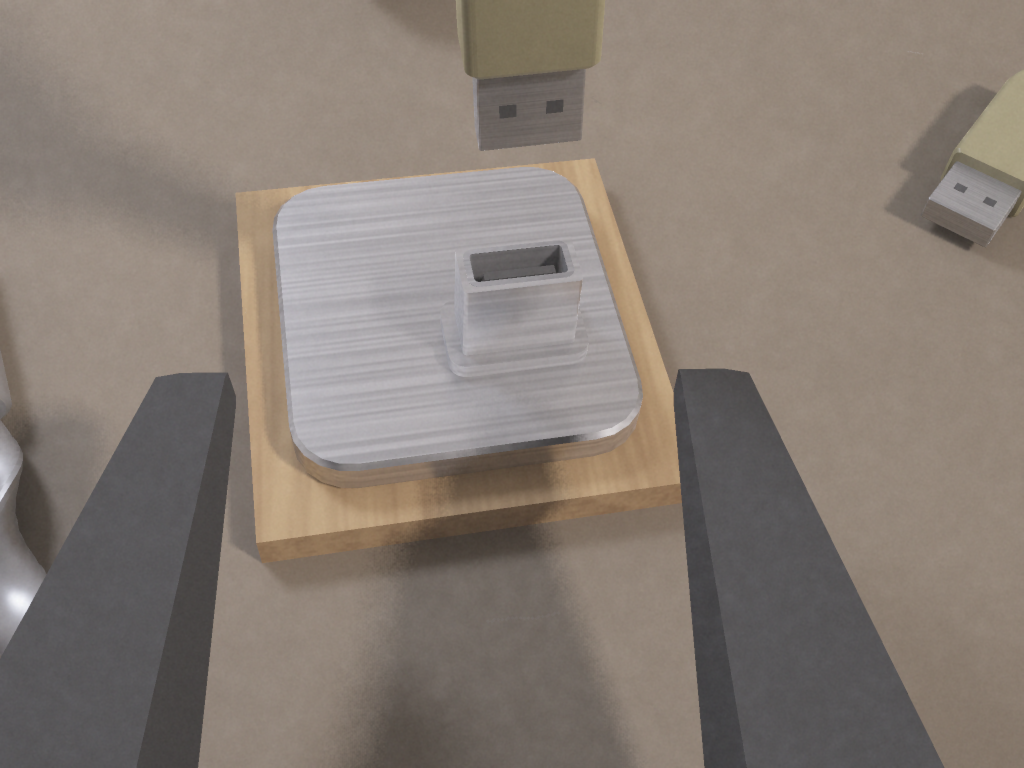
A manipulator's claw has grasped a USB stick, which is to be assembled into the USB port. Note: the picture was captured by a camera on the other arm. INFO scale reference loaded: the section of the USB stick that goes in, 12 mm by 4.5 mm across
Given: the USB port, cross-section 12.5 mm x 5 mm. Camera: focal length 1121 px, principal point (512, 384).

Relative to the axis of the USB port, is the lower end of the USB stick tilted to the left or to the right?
right

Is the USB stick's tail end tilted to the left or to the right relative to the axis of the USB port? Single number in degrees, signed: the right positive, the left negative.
-2.8

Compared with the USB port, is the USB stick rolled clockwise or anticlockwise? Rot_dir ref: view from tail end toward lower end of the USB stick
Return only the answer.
clockwise

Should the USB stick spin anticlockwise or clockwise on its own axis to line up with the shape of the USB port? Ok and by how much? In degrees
2.3 degrees anticlockwise

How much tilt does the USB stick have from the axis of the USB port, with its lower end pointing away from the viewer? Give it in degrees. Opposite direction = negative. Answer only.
1.9

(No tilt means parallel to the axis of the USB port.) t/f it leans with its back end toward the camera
true

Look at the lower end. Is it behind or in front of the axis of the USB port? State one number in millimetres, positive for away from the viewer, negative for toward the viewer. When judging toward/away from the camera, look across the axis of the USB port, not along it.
-0.1

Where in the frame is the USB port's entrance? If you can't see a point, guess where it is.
(518, 263)

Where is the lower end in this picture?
(527, 133)

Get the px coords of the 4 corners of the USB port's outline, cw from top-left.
(468, 254), (560, 244), (568, 272), (474, 282)

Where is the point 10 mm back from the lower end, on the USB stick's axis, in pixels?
(528, 64)

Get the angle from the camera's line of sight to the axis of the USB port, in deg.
42.9

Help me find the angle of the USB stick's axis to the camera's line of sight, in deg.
47.6

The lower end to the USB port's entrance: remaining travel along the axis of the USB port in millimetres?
22.1 mm

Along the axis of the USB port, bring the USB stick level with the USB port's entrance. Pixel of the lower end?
(518, 263)
